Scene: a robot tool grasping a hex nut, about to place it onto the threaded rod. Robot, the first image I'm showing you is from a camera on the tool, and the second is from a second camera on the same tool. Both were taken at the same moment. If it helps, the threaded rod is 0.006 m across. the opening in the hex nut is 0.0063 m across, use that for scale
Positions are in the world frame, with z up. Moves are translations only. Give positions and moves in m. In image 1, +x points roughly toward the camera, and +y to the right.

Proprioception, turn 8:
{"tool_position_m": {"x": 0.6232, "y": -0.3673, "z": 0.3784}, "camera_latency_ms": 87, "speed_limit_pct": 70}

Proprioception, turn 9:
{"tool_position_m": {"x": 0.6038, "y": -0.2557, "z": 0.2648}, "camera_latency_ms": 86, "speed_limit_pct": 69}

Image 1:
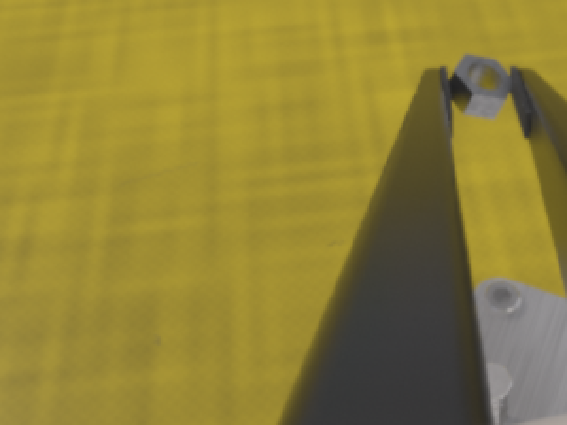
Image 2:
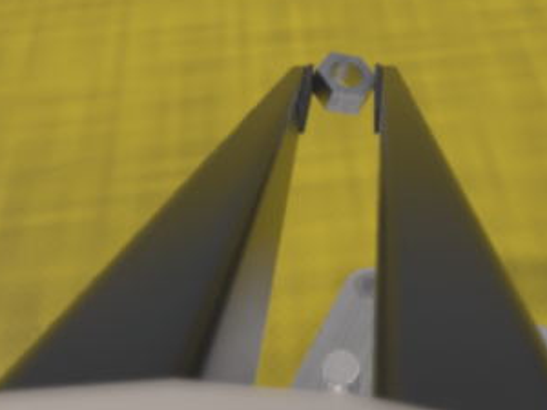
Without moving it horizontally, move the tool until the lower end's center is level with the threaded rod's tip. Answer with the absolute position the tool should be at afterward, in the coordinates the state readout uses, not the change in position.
{"x": 0.6038, "y": -0.2557, "z": 0.2453}

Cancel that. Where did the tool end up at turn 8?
{"x": 0.6232, "y": -0.3673, "z": 0.3784}

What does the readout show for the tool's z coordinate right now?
0.2648

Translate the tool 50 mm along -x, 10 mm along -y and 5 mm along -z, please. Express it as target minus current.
{"x": -0.0500, "y": -0.0100, "z": -0.0050}

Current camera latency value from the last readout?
86 ms
